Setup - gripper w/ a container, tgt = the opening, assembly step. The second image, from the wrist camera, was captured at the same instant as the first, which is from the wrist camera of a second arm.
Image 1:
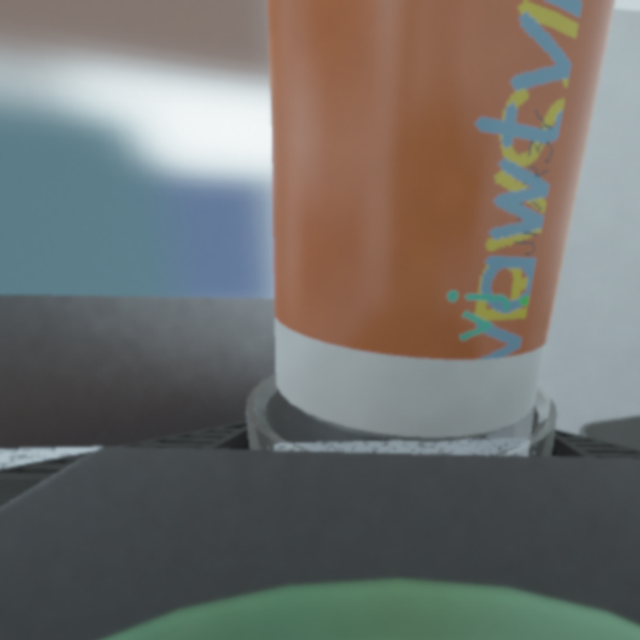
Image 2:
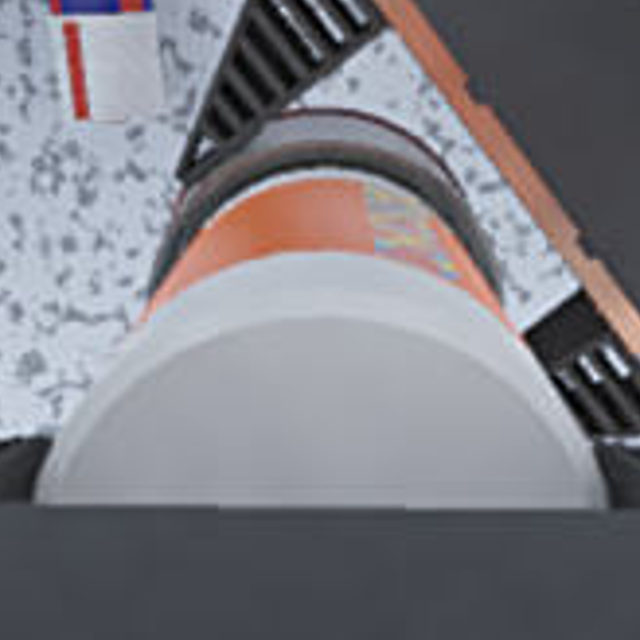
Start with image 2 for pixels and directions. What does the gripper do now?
Swing the container's back end 3° away from the camera, pivoting on its leading end. Then guide it straight in.
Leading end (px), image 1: (407, 386)
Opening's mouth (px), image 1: (404, 393)
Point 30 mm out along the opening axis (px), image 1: (408, 253)
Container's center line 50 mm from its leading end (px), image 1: (430, 131)
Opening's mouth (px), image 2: (327, 321)
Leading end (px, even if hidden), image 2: (327, 320)
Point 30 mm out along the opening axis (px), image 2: (330, 375)
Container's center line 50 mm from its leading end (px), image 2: (325, 405)
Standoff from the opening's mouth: 2 mm
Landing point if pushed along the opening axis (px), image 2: (327, 318)
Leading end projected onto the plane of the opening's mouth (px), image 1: (406, 393)
